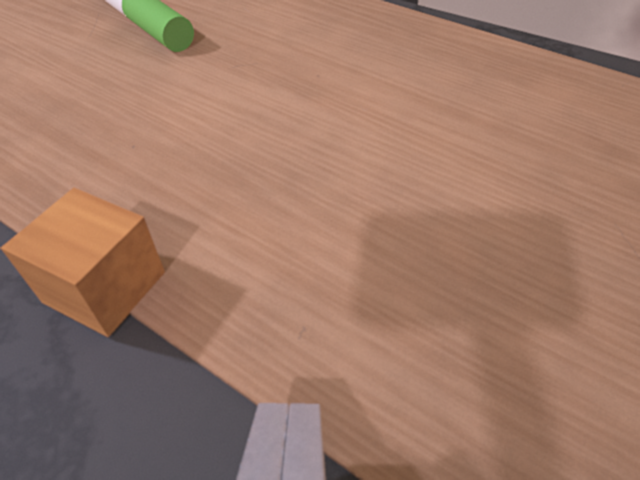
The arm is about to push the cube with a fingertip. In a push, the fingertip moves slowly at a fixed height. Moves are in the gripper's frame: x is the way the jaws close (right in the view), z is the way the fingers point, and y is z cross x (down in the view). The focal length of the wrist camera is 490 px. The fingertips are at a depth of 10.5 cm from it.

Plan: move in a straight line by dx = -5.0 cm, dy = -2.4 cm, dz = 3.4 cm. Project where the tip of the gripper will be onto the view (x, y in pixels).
[114, 281]

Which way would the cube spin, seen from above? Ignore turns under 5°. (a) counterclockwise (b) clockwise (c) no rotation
c

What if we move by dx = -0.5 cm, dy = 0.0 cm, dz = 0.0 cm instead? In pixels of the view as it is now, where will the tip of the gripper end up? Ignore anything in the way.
[266, 444]

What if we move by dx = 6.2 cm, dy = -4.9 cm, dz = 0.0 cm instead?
[614, 227]

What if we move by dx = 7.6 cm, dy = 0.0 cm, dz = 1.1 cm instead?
[613, 419]
